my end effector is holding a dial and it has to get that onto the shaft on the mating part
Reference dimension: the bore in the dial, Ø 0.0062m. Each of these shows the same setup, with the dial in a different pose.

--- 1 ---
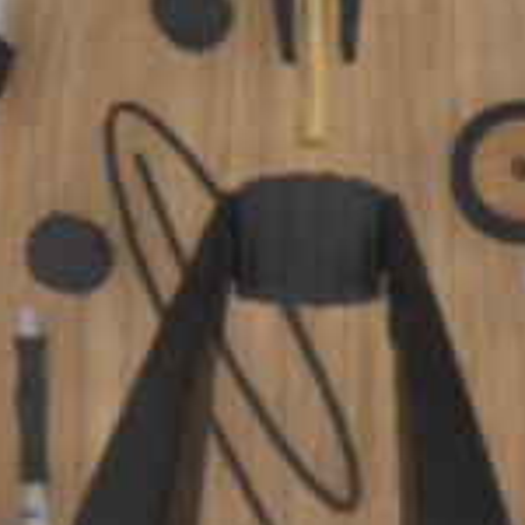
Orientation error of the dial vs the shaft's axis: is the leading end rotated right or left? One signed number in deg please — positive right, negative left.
0
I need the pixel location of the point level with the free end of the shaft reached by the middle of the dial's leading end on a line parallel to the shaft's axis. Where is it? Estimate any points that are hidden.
[311, 142]
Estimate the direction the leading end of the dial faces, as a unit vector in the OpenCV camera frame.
[0.02, -0.98, 0.21]

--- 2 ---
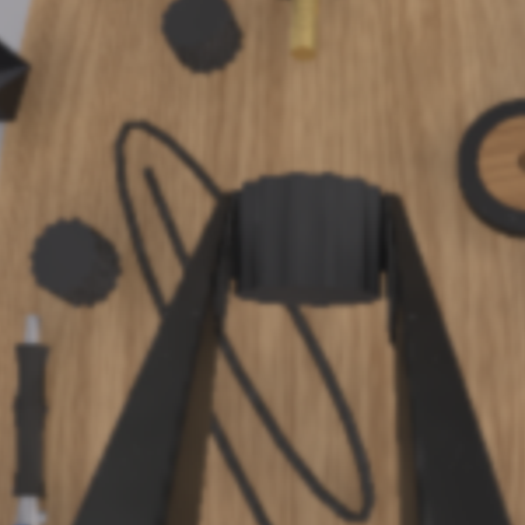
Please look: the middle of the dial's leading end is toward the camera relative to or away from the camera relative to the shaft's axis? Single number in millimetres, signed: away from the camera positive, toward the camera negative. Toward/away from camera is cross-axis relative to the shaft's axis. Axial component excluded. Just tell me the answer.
8.6
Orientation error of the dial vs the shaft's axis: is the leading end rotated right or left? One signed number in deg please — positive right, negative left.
0
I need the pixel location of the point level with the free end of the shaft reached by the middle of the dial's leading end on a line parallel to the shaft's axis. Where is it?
[312, 75]
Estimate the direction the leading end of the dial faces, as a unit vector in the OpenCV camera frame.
[0.02, -0.98, 0.21]

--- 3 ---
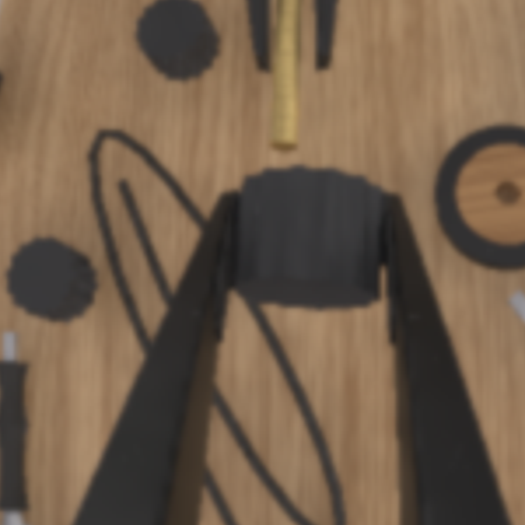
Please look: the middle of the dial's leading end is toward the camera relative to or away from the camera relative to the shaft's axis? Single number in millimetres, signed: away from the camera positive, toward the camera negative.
2.3
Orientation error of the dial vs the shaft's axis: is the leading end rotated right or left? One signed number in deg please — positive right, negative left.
3
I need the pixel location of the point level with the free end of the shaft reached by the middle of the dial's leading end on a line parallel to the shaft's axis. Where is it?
[313, 151]
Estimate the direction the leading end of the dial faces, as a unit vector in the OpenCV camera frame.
[0.07, -0.96, 0.27]

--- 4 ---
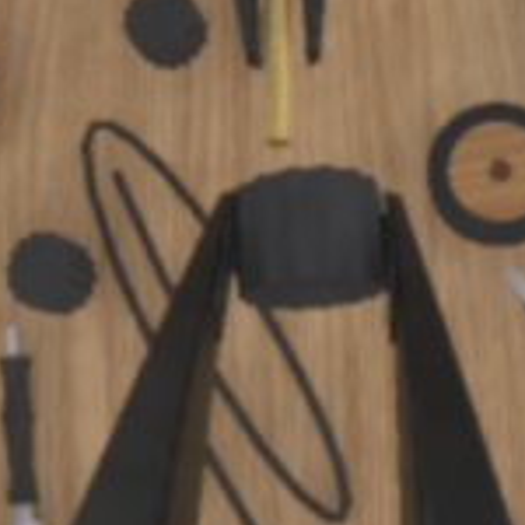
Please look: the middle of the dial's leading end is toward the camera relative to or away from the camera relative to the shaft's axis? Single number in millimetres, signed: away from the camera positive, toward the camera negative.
0.4
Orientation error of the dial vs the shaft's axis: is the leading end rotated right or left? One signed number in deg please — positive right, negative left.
-3
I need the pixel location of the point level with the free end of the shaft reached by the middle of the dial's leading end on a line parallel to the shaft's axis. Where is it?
[305, 143]
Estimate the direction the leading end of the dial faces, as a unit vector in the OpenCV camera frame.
[-0.07, -0.96, 0.28]

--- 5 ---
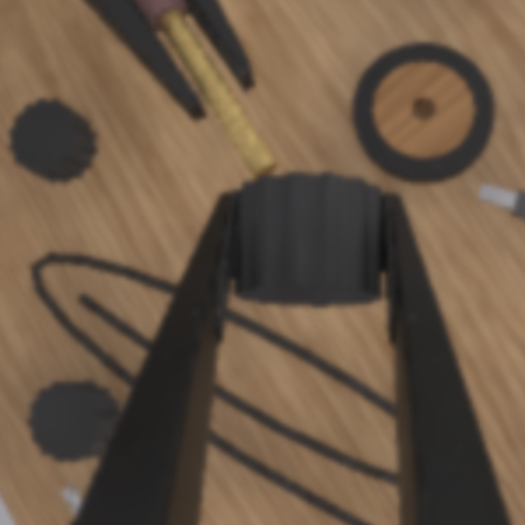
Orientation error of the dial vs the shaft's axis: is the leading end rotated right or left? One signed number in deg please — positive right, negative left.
32
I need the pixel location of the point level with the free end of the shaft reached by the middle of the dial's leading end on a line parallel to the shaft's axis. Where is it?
[288, 158]
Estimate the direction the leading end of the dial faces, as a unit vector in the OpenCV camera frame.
[0.02, -0.98, 0.21]
